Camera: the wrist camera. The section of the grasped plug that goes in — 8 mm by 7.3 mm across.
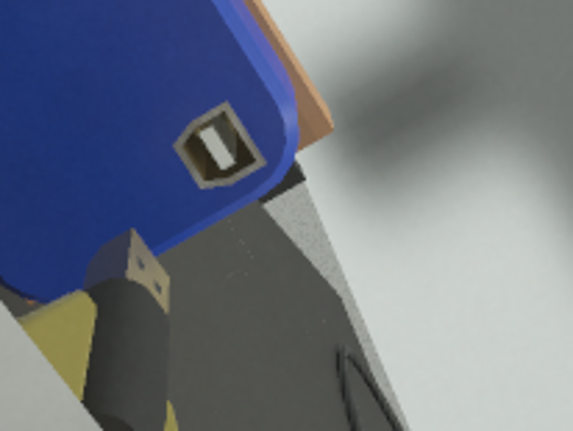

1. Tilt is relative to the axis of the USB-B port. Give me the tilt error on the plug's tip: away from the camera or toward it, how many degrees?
Toward the camera, 5°
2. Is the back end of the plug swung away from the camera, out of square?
Yes
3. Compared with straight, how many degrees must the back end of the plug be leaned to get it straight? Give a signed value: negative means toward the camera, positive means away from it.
-5°
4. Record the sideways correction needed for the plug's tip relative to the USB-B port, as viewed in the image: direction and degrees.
Right, 4°
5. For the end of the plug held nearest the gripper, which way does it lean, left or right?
right
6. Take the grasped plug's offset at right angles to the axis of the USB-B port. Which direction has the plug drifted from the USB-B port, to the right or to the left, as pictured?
It has drifted to the left.
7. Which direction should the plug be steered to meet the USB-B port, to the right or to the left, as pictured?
It should be steered to the right.
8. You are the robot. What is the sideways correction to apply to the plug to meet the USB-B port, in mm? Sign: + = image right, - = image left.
+8 mm
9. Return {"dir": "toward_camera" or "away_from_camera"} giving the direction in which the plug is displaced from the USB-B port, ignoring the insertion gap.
{"dir": "away_from_camera"}
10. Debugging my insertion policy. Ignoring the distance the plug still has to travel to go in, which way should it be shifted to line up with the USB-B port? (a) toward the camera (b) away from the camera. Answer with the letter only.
a
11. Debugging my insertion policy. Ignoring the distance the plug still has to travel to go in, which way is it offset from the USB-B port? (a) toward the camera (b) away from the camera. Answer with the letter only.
b
